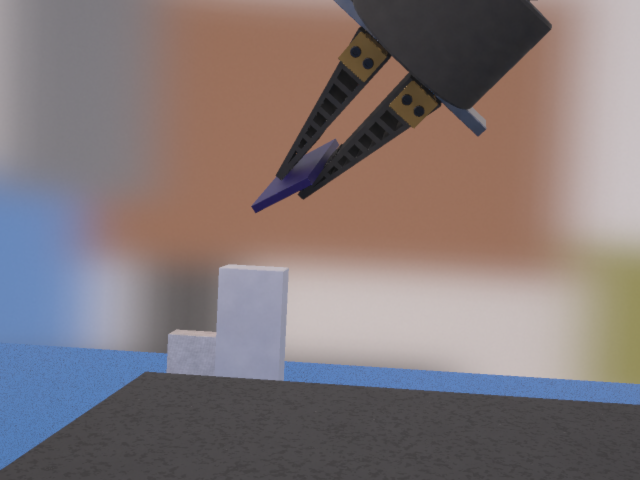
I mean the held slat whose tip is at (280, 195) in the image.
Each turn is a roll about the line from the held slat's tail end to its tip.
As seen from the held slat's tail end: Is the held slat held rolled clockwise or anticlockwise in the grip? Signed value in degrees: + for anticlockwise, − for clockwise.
18
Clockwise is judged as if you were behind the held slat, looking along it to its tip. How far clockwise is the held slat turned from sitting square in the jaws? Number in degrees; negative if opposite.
-18
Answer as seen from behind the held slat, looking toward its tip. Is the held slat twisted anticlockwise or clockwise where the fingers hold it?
Anticlockwise
